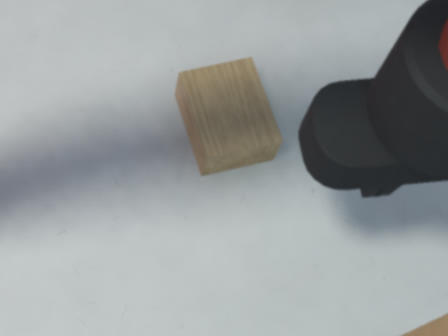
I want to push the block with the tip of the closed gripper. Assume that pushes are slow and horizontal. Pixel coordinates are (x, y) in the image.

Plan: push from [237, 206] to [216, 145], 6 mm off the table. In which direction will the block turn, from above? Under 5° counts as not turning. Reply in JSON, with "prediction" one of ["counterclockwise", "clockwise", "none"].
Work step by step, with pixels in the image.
In the image, it goes mostly up.
The center of mass is at [226, 116]. Projected to the push's height, it's at [224, 122].
The push's line passes left of the center of mass.
Pushing up, left of the center of mass, turns it clockwise.
Answer: {"prediction": "clockwise"}
